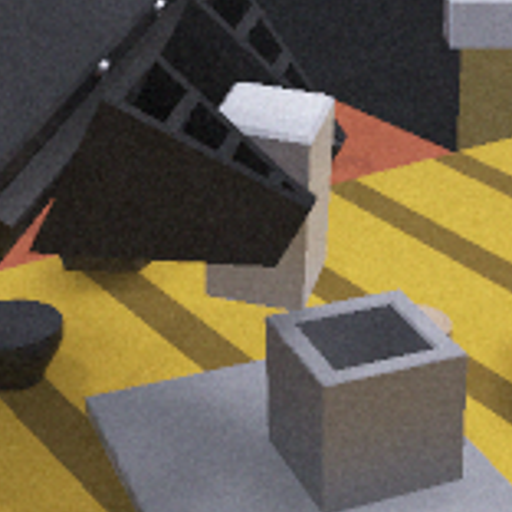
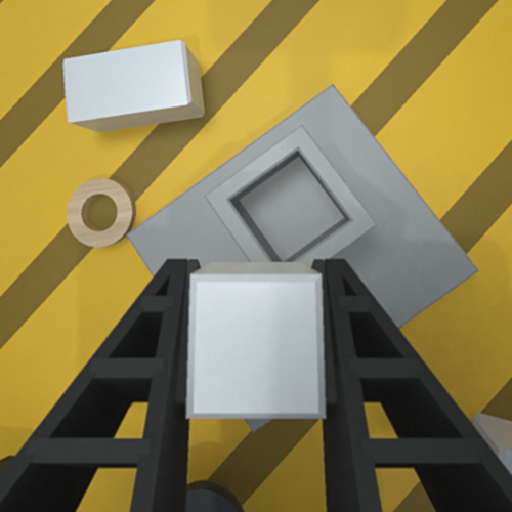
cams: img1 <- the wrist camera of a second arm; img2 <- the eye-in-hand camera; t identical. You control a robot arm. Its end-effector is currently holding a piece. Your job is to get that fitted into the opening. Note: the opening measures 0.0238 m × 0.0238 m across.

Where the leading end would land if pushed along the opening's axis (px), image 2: (258, 301)
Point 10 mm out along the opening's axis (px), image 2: (287, 210)
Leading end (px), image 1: (267, 281)
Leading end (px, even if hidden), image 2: (255, 306)

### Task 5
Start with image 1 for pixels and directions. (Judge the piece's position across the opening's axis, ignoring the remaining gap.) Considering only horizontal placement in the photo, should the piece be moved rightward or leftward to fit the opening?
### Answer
It should be moved rightward.

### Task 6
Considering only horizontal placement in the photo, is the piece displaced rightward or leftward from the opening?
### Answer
It's displaced leftward.
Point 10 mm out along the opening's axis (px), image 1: (364, 293)

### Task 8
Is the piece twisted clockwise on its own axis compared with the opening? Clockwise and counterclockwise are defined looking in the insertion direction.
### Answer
Yes

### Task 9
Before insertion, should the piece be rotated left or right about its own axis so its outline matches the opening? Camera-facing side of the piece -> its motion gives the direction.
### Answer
Right
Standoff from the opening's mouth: 6 mm
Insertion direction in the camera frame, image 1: [-0.03, 0.89, 0.45]
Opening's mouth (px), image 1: (364, 333)
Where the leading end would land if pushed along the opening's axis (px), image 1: (267, 306)

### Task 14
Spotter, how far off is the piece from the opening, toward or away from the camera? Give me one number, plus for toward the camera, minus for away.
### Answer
-14 mm
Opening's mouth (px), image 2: (288, 210)
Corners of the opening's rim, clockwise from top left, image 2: (228, 200), (298, 149), (350, 220), (279, 272)

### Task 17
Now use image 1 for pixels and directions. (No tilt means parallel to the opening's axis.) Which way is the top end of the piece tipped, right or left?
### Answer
It's tipped right.

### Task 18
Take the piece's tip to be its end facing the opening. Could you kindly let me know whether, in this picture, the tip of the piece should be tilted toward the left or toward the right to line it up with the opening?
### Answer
The tip should be tilted toward the right.
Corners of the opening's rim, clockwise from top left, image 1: (294, 320), (389, 301), (436, 347), (335, 369)

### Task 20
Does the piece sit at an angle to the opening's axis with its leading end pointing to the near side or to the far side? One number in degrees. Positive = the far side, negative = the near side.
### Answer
7

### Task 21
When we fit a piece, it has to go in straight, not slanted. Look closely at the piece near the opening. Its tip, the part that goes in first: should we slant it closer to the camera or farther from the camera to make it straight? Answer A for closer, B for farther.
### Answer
A
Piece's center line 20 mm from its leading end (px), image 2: (255, 320)
